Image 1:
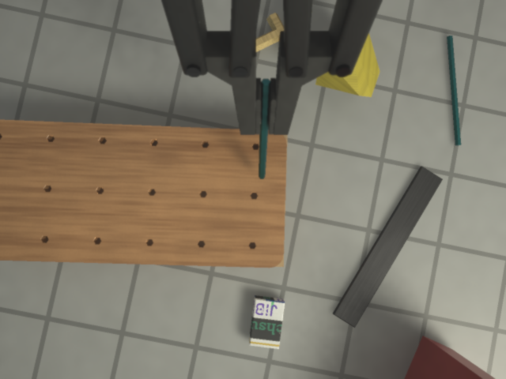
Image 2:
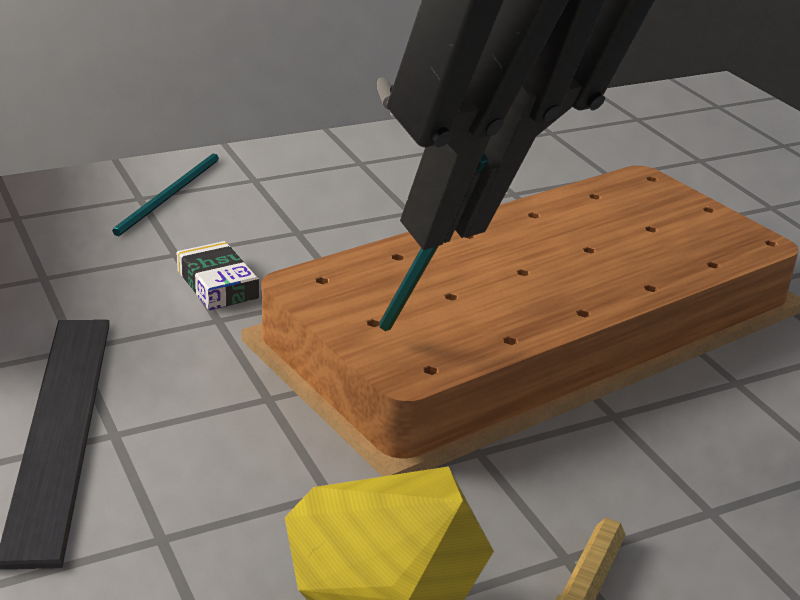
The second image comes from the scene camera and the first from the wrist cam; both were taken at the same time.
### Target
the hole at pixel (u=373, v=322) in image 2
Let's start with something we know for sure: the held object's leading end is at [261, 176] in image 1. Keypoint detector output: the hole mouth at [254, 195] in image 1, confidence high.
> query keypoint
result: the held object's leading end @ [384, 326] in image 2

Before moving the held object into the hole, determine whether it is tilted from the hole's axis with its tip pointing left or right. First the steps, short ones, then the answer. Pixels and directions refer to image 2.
Tip at [384, 326]
30 mm back along its center line: [421, 262]
If it were straight, that would be at [389, 233]
The difference has a component of 32.4 px right
At about 3.73 px/mm, that's 32.4 / 3.73 = 8.7 mm
Its back end leans asin(8.7 / 30) = 17° that way, so its tip points left
Final answer: left
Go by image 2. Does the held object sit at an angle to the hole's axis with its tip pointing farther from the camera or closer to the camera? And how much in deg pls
19° farther
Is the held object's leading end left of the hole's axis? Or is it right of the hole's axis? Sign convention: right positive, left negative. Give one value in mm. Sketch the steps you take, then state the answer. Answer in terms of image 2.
Tip at [384, 326], hole at [373, 322]
Gap along the axis ≈ 5.9 mm
Pushed straight in, it lands at [383, 343]
Its miss has a component of 11.0 px right
Scale that way ≈ 3.46 px/mm
Offset = 11.0 / 3.46 = 3.2 mm
Final answer: 3.2
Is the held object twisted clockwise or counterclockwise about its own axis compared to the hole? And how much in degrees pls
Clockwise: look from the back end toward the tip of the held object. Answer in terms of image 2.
Hard to tell from this view: probably between 9° clockwise and 25° counterclockwise. A closer look or another angle would help.
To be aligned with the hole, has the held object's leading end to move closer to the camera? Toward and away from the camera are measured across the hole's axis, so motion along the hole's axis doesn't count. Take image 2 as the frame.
no
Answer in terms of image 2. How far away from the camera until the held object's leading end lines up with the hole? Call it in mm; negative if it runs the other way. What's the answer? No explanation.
10.7
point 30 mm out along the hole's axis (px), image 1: [256, 194]
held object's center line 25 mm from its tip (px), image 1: [262, 151]
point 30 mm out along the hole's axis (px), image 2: [378, 232]
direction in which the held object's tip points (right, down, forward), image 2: [-0.33, 0.58, 0.74]
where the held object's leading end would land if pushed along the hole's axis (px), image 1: [261, 177]
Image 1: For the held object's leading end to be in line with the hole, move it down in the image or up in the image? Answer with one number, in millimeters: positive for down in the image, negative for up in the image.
10.4
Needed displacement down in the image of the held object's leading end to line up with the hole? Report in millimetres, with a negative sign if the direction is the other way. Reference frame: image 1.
10.4
